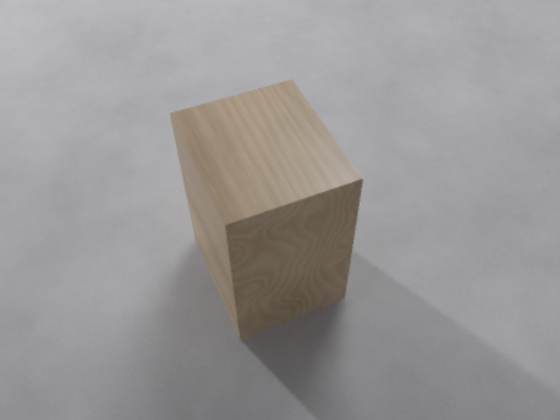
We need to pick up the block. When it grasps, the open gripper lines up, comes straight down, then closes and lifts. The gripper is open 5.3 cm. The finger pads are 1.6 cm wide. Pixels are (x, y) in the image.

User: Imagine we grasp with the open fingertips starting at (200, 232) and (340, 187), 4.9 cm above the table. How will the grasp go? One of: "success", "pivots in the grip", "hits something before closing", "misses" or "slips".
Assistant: success
